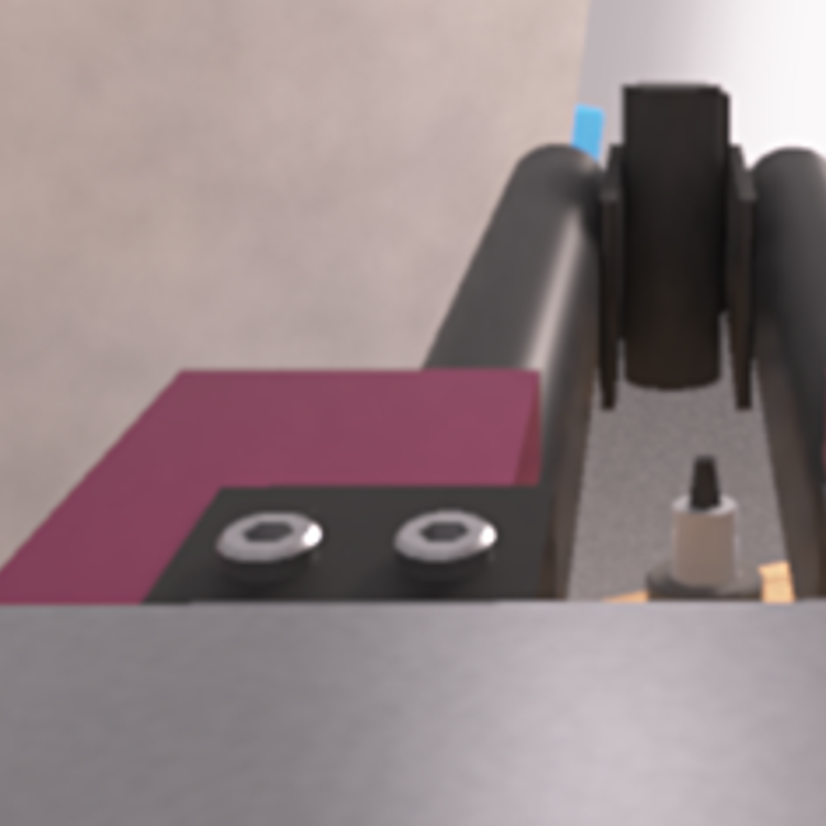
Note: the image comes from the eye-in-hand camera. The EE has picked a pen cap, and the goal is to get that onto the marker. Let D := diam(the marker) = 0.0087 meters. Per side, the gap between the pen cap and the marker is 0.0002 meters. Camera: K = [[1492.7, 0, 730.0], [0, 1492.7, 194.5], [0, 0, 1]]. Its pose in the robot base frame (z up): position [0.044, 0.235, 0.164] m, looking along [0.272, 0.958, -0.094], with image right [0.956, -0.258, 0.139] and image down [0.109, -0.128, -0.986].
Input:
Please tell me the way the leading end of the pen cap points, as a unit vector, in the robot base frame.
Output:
[0.14, 0.01, -0.99]
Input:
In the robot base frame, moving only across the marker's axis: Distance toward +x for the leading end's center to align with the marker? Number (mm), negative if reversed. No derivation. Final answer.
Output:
4.2
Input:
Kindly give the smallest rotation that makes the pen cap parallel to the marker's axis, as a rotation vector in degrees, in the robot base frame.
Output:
[0, 0, 0]
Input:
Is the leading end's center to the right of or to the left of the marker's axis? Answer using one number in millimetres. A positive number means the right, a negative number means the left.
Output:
-4.0
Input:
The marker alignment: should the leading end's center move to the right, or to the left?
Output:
Right
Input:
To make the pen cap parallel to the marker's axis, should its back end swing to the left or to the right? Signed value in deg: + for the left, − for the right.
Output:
0
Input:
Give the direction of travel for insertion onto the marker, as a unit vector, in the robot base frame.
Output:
[0.14, 0.00, -0.99]
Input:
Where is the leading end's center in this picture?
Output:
(672, 378)
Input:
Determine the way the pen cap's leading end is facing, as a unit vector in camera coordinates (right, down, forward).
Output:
[0.00, 0.99, 0.14]
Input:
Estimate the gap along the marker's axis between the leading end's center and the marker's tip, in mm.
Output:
10.7 mm
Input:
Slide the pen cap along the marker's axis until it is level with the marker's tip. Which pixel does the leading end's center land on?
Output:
(673, 463)
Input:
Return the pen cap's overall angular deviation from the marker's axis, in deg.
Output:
0°
